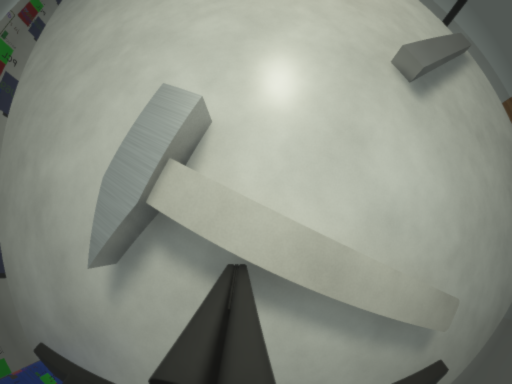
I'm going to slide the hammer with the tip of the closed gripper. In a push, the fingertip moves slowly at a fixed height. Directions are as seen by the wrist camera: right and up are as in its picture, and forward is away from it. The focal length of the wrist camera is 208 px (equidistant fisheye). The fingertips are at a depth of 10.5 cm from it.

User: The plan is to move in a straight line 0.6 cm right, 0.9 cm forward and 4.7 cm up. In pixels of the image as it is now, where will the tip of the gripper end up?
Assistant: (249, 189)

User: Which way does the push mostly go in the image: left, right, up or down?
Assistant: up

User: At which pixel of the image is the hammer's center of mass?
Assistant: (165, 177)

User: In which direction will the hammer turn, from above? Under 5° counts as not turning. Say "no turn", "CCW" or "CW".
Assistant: CCW

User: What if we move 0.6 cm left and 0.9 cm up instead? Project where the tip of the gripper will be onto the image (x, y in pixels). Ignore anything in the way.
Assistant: (225, 261)

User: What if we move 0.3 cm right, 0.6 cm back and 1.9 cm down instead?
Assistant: (244, 312)
